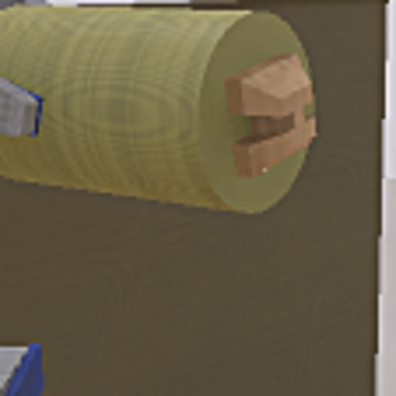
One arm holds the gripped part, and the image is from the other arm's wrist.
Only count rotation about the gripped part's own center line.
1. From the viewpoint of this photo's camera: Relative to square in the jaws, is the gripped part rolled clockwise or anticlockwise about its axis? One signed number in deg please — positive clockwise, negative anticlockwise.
-11.6

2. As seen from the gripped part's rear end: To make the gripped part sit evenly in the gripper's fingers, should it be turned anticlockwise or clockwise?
Anticlockwise

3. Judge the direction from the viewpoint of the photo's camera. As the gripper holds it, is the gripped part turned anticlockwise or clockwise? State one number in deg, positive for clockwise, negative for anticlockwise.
-11.6
